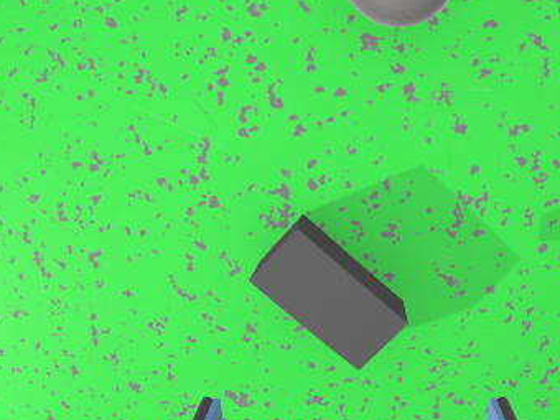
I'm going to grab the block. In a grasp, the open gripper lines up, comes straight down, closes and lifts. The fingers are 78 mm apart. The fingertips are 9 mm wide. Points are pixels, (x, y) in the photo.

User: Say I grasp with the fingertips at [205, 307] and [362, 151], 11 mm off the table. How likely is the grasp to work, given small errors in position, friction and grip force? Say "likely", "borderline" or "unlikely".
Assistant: borderline
